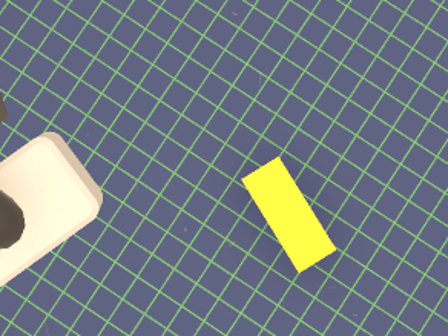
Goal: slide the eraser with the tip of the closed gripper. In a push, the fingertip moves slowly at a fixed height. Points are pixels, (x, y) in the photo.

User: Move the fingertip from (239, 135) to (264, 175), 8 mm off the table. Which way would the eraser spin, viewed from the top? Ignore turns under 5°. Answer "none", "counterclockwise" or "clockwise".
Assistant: none
